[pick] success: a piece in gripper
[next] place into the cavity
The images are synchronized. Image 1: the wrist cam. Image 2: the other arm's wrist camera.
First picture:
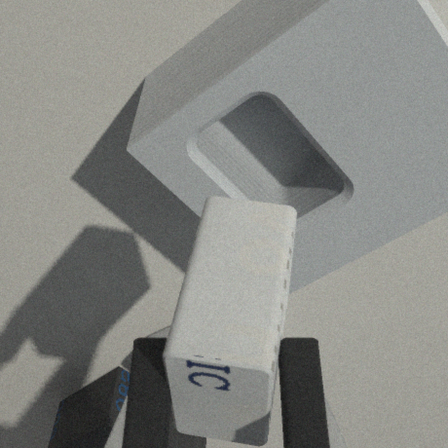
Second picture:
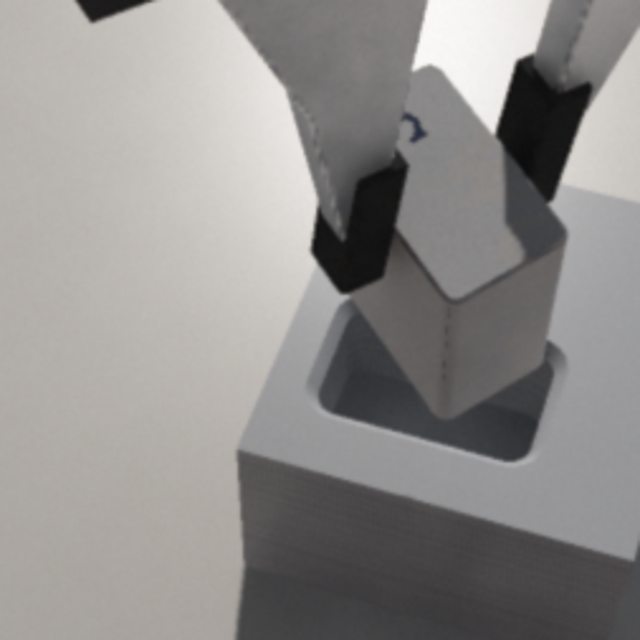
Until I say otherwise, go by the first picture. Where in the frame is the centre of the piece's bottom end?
(249, 248)
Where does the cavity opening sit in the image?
(271, 170)
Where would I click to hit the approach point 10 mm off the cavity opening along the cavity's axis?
(272, 196)
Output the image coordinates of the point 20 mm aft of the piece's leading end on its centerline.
(233, 328)
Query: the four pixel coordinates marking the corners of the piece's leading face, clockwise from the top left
(208, 195), (294, 206), (286, 295), (212, 284)
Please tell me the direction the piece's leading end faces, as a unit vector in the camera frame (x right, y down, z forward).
[0.18, -0.74, 0.64]
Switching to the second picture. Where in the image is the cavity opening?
(437, 376)
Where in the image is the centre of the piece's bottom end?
(434, 311)
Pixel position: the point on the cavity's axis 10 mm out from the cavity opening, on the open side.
(441, 338)
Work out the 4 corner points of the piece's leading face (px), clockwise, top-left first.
(329, 261), (426, 206), (542, 361), (442, 421)
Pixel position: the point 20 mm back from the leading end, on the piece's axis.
(438, 242)
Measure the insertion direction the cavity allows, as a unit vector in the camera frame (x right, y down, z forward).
[-0.02, 0.56, 0.83]
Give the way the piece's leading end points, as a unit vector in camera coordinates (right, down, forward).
[0.02, 0.38, 0.93]
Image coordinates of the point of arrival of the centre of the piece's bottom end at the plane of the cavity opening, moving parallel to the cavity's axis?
(424, 406)
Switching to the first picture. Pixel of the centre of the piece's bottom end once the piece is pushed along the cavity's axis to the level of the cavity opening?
(250, 181)
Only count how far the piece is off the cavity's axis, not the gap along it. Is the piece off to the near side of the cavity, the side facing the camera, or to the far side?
far
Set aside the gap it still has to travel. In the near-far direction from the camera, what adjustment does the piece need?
Move it nearer the camera.
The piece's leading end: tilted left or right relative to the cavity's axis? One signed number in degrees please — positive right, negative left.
9
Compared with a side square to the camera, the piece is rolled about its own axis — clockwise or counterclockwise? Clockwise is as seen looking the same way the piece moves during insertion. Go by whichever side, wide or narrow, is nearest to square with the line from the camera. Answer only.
Counterclockwise
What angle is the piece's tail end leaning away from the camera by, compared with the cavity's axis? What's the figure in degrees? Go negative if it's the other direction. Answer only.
8
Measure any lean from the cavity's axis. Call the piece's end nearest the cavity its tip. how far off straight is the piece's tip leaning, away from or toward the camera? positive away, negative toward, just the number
-8°
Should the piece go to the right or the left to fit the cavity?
It should go to the right.
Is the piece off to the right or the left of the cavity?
It's off to the left.
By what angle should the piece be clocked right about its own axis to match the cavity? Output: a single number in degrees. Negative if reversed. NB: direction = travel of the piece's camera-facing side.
-40
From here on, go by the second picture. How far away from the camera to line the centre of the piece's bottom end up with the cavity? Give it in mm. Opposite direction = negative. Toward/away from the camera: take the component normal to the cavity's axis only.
5.9
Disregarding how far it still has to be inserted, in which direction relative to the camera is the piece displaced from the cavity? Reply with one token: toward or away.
toward
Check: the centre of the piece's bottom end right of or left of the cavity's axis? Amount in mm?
1.5 mm left
